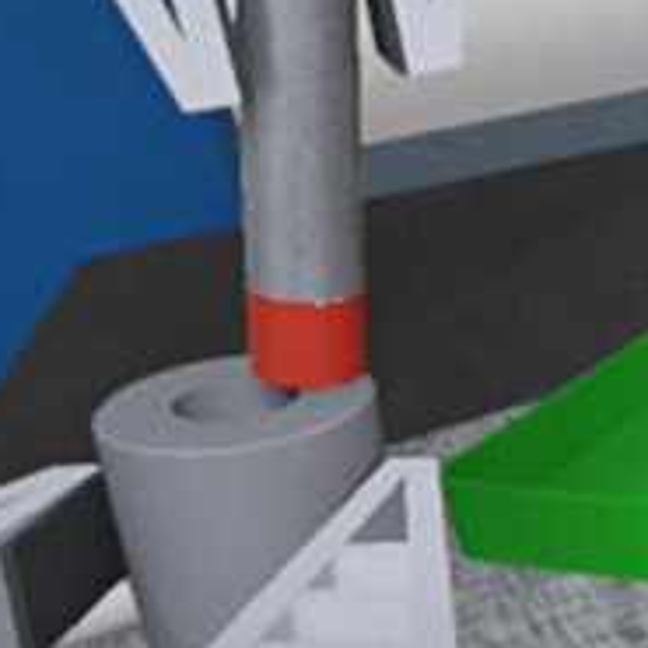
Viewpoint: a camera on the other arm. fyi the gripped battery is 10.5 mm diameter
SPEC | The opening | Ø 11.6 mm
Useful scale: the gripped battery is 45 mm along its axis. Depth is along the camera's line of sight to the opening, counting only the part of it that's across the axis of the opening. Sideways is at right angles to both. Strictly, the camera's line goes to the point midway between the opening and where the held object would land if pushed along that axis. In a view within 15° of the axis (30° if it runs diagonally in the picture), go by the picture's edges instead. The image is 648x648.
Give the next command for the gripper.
Swing the gripped battery's tail end 8° left, pivoting on its leading end. Move the gripped battery 7 mm left and 2 mm toward the camera. Then push it straight in.
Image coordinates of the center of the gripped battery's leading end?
(308, 373)
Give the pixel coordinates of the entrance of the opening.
(236, 398)
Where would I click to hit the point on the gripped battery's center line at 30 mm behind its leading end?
(299, 64)
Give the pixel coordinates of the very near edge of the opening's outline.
(239, 420)
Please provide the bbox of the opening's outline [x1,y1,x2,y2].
[171, 376, 300, 422]
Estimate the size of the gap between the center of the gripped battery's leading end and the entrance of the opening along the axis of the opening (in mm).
1 mm
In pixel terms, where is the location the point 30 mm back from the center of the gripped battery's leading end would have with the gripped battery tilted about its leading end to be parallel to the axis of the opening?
(253, 66)
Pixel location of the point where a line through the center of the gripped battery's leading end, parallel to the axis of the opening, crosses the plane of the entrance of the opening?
(309, 380)
